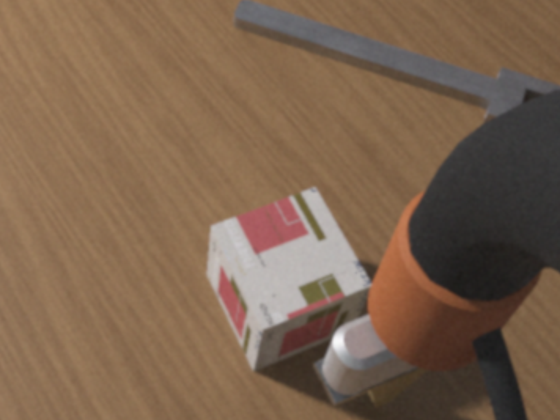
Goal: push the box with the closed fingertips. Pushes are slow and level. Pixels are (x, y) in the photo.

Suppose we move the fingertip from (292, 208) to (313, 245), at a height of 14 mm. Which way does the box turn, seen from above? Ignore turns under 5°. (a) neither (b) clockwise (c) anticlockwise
b

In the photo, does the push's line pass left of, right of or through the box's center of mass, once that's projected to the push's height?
Right of it
